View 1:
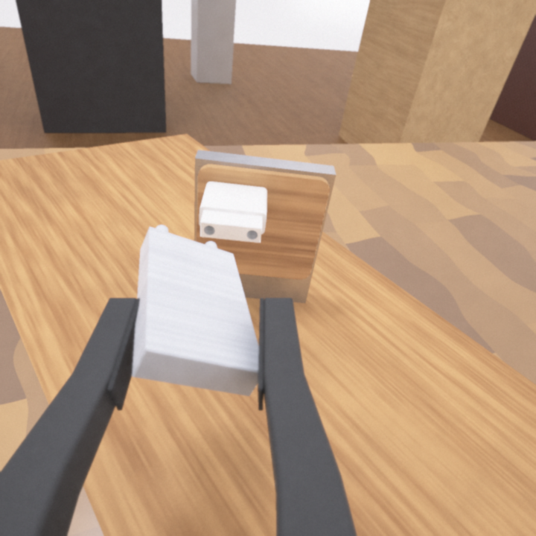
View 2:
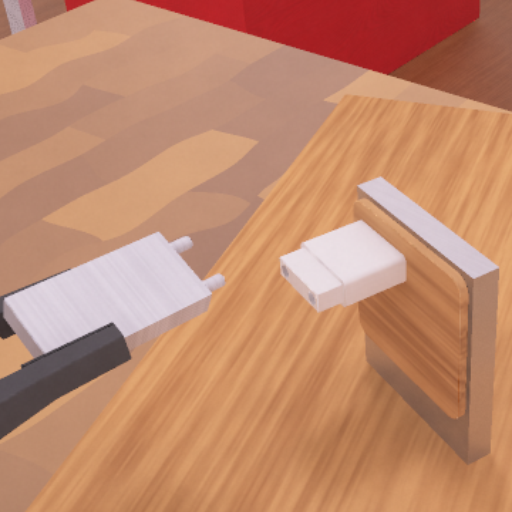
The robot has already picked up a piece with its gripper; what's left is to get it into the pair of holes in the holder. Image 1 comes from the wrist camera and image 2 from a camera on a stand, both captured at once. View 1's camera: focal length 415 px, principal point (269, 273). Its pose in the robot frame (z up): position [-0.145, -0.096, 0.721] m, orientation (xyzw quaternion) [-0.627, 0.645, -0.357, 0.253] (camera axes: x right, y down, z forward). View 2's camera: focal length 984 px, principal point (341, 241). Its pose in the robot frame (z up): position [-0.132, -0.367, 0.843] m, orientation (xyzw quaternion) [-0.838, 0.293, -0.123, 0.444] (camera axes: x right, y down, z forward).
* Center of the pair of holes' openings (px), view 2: (298, 284)
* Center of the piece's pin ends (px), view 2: (205, 260)
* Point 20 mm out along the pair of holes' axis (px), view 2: (252, 303)
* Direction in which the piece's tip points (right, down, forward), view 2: [0.72, -0.37, 0.59]
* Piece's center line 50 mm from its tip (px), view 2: (91, 313)
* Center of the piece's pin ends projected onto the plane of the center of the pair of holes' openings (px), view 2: (274, 233)
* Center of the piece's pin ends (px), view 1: (186, 238)
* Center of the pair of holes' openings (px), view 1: (230, 232)
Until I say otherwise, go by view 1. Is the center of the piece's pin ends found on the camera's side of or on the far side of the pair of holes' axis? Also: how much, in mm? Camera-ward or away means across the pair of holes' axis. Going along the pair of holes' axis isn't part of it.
Camera's side, 12.2 mm
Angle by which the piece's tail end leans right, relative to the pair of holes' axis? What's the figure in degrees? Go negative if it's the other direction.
12
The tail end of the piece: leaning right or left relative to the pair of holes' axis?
Right
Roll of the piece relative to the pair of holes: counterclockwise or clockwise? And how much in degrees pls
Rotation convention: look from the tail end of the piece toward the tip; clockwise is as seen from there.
Clockwise, 21°
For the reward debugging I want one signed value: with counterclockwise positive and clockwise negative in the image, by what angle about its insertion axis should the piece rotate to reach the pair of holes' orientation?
21°
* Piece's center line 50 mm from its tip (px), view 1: (195, 316)
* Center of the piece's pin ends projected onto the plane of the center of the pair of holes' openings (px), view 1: (197, 202)
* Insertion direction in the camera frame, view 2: [0.85, -0.34, 0.40]
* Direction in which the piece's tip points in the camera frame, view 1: [-0.21, -0.56, 0.80]
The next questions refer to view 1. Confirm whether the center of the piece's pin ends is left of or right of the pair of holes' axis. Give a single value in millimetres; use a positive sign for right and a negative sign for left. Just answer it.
-18.6
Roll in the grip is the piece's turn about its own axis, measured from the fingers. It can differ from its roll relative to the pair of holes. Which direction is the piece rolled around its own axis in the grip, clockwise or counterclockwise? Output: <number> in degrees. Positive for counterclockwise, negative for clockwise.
-28
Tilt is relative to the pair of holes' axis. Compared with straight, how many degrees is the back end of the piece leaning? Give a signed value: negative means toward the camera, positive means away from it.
-6°
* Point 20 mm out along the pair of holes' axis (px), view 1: (227, 256)
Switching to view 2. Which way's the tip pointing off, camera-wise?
Away from the camera.
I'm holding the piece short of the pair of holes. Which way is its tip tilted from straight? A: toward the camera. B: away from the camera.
B
